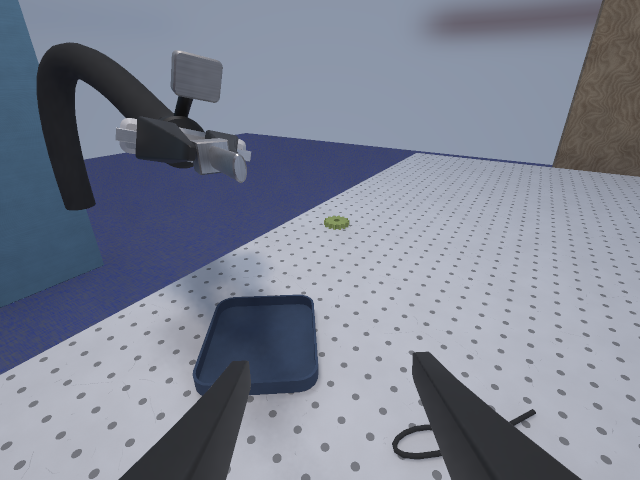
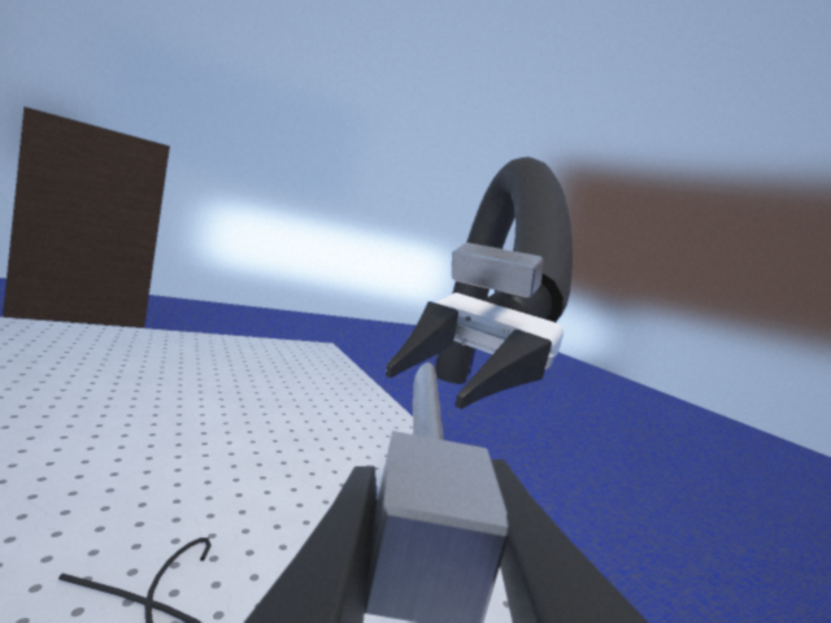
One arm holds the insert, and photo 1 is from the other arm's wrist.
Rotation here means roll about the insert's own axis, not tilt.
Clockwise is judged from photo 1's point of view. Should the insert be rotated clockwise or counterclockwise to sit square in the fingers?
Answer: Clockwise

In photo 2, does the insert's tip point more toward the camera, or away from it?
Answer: Away

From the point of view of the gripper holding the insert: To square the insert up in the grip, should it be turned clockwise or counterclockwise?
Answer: Counterclockwise

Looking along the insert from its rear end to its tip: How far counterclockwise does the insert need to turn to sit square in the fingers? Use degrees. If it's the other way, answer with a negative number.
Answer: 15
